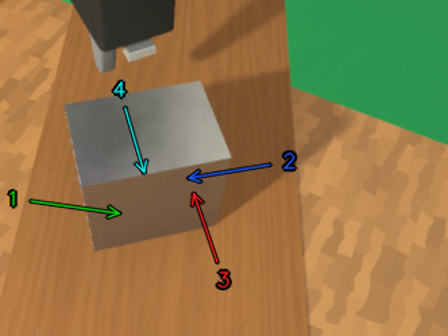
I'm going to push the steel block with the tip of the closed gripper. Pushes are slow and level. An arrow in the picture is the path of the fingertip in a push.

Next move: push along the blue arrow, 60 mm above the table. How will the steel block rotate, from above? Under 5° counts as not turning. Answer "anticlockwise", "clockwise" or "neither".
clockwise
